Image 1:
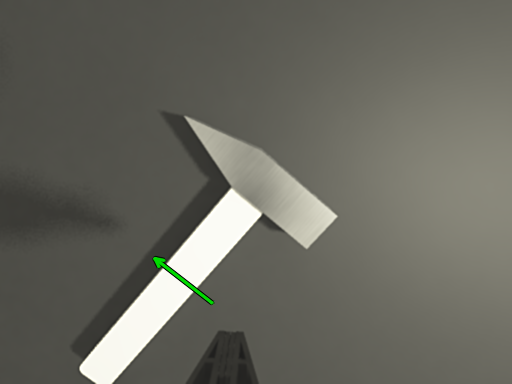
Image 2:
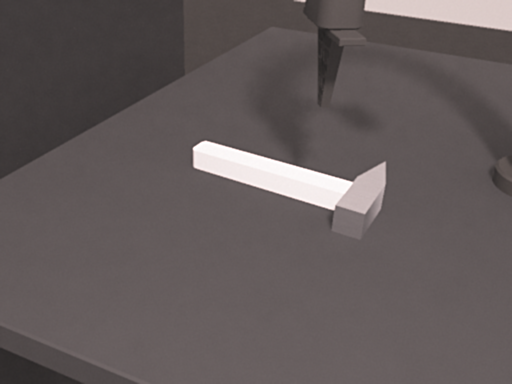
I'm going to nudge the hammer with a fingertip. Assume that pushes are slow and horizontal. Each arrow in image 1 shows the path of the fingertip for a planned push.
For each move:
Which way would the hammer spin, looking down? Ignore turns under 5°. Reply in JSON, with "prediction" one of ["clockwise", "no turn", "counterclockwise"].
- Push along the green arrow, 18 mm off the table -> {"prediction": "clockwise"}
